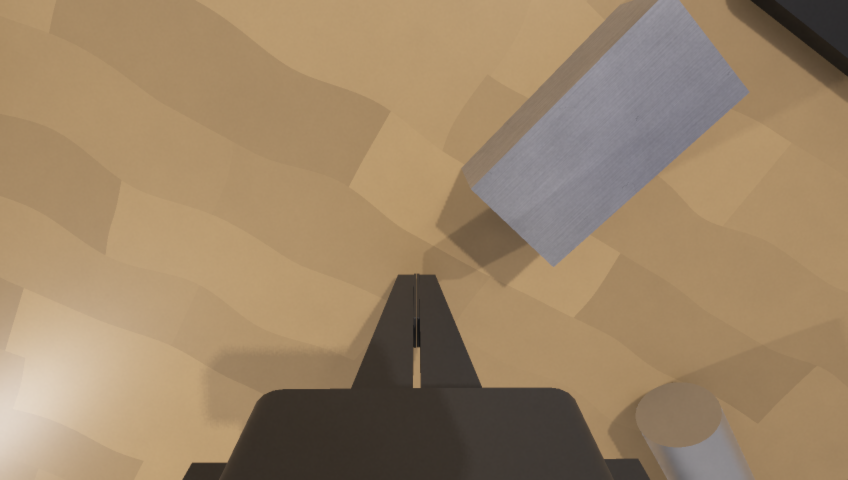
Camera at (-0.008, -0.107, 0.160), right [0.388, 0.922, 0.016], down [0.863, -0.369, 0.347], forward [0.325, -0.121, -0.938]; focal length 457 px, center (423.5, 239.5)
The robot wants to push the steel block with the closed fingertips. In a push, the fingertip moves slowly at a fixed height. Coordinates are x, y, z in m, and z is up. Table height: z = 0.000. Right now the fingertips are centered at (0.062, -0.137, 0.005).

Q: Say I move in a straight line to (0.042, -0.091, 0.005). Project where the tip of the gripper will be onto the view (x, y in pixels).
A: (515, 191)

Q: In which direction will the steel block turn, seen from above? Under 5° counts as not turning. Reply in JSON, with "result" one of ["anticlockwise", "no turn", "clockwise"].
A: {"result": "no turn"}
